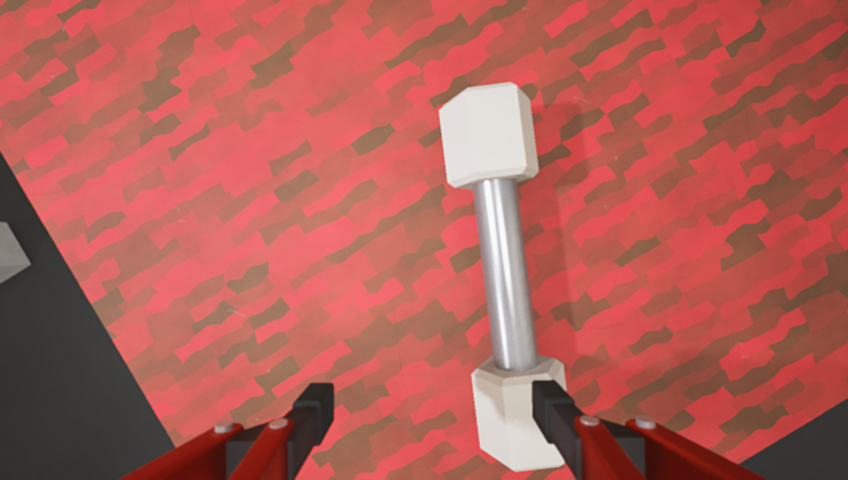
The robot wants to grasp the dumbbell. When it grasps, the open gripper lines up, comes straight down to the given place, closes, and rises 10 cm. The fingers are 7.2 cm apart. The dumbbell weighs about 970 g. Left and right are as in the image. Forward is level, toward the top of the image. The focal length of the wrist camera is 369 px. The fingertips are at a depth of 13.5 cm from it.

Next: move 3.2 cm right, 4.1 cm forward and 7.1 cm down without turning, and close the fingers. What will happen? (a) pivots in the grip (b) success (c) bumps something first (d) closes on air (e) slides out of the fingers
b

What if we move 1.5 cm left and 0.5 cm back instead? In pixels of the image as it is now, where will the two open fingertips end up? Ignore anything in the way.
[295, 414] and [491, 412]

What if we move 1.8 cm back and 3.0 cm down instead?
[351, 414] and [513, 412]

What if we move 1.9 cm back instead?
[334, 455] and [531, 453]

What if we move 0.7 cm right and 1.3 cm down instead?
[359, 388] and [539, 386]

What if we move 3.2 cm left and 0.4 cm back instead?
[248, 411] and [444, 409]

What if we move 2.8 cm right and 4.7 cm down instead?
[416, 361] and [562, 359]
